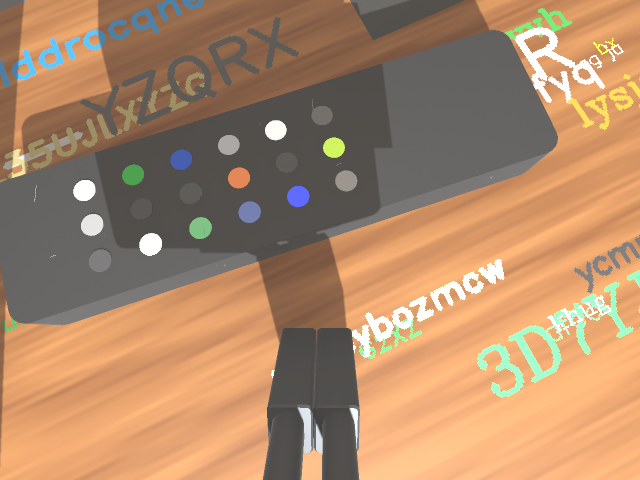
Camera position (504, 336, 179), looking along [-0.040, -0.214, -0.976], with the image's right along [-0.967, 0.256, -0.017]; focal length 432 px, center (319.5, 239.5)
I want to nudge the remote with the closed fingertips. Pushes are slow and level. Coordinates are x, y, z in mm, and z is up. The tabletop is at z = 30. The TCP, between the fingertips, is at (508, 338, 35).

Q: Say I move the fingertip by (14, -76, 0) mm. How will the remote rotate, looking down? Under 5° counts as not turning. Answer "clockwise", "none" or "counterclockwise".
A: clockwise
